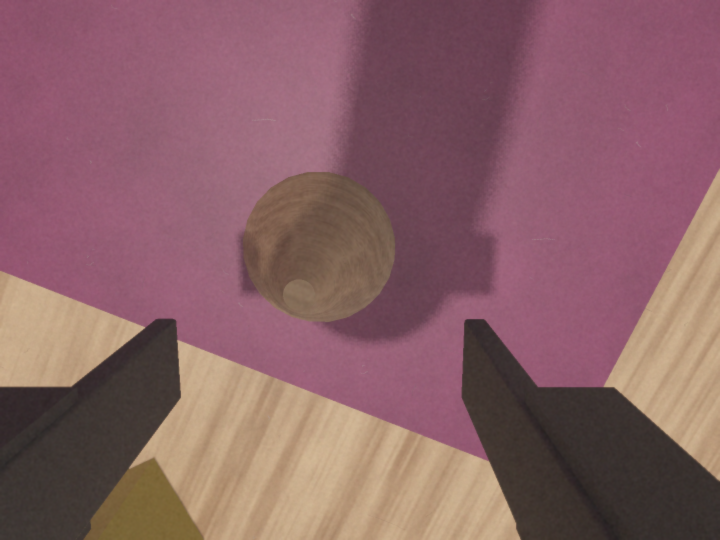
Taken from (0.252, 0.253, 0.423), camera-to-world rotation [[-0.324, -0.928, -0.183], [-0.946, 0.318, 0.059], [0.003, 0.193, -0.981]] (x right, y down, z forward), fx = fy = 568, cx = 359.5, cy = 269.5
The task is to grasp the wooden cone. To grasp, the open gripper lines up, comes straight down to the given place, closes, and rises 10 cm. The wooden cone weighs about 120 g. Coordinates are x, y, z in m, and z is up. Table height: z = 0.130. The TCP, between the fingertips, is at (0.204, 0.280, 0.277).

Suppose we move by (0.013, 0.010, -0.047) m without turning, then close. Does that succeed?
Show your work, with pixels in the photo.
Open fingertips: (179, 288) and (399, 288)
Their height above the table: 0.099 m
Way in: clear.
The fingers overlap it by 0.003 m from their tips.
Width at the pads: 0.013 m
Once gripped, the pads press on it about 20° from head-on.
Weight: about 120 g
Center of mass: (314, 258), 0.000 m horizontally from the middle of where it's gripped
The pads can hold that.
Answer: Yes

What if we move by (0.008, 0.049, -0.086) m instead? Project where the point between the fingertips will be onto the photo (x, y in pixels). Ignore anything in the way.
(219, 306)

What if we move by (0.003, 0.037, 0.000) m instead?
(190, 391)

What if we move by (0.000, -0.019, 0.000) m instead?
(388, 337)

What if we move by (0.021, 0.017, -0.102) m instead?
(282, 249)

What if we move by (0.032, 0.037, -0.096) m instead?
(229, 242)

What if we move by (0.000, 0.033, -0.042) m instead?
(239, 346)

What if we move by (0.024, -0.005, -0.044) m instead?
(319, 246)

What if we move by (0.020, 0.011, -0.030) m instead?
(273, 282)
